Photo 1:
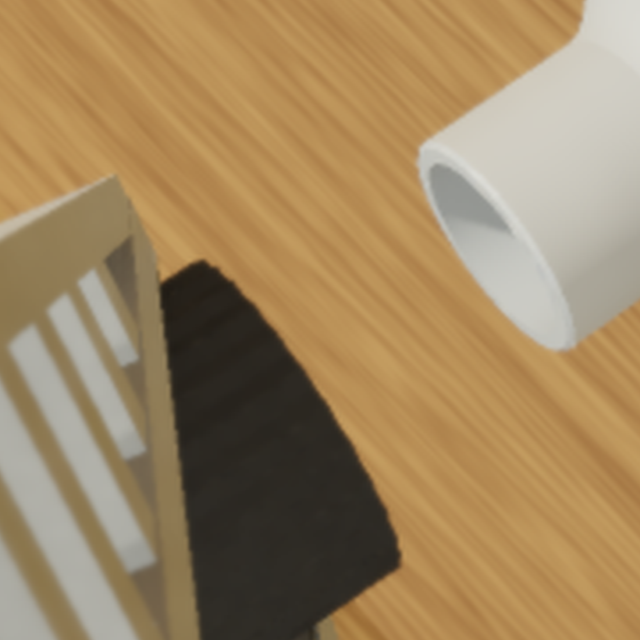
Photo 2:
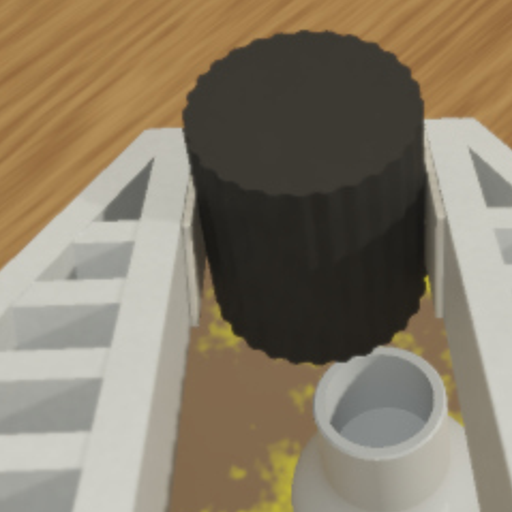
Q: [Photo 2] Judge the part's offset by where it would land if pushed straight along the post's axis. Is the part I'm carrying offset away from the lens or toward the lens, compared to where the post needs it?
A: It's offset away from the lens.

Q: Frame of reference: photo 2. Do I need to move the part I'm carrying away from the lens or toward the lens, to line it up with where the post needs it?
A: I need to move it toward the lens.

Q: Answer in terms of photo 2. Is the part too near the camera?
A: No

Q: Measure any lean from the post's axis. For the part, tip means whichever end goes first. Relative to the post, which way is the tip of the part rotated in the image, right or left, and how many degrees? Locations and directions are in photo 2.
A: Left, 2 degrees

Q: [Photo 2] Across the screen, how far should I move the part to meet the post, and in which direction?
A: 4 mm to the right

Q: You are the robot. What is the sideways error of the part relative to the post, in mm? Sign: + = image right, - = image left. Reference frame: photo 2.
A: -4 mm

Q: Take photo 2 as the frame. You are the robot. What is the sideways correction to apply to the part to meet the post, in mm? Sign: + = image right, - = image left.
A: +4 mm
